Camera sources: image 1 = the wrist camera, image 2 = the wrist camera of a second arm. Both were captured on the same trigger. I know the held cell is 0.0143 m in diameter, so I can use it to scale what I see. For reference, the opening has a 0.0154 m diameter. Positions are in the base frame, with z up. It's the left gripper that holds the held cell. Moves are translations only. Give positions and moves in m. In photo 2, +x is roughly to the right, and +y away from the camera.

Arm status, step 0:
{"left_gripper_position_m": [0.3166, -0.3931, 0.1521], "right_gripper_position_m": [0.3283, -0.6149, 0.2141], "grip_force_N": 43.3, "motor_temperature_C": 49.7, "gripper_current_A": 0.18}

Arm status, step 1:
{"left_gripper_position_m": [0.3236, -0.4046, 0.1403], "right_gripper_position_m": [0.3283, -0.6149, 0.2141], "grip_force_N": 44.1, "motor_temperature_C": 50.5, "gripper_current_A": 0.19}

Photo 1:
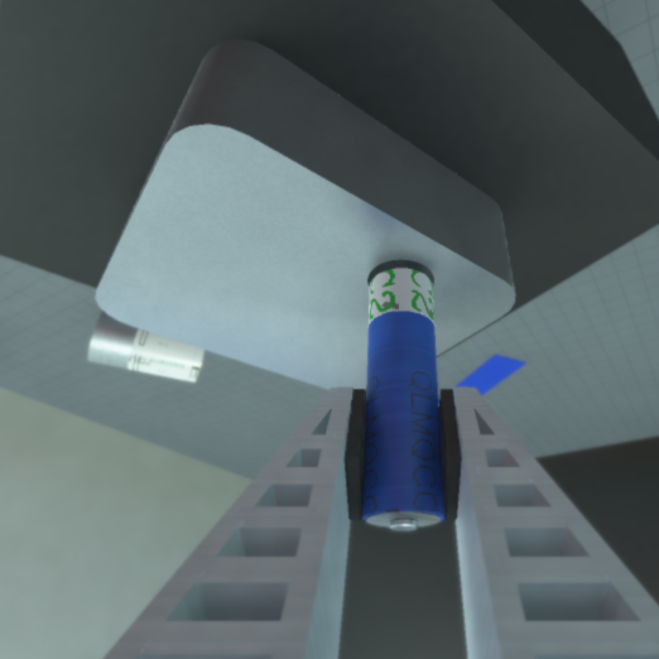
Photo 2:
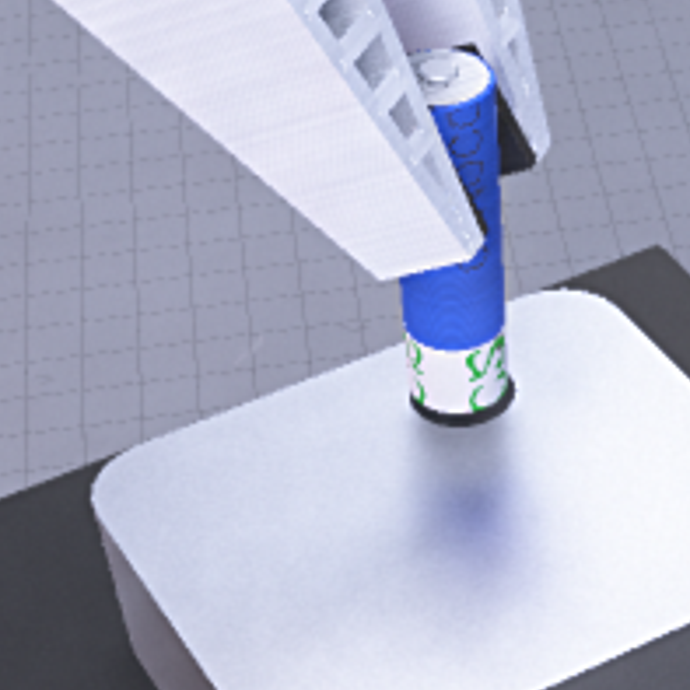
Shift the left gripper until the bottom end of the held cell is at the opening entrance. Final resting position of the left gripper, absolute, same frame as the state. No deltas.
[0.3240, -0.4048, 0.1386]
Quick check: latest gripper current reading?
0.19 A
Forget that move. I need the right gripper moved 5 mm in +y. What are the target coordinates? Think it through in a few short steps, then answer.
Now at [0.3283, -0.6149, 0.2141]
Move by [0.0000, 0.0050, 0.0000]
x: 0.3283 + 0.0000 = 0.3283
y: -0.6149 + 0.0050 = -0.6099
z: 0.2141 + 0.0000 = 0.2141
Answer: [0.3283, -0.6099, 0.2141]
